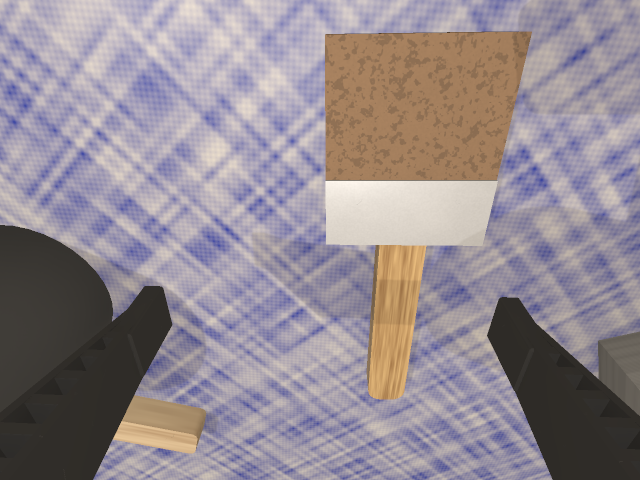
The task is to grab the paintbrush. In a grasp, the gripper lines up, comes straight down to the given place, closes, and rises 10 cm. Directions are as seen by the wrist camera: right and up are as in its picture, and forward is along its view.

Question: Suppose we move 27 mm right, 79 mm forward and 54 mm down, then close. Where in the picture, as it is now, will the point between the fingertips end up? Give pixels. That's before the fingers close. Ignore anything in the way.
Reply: (377, 385)

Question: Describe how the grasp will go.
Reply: It's held firmly, and lifts cleanly.
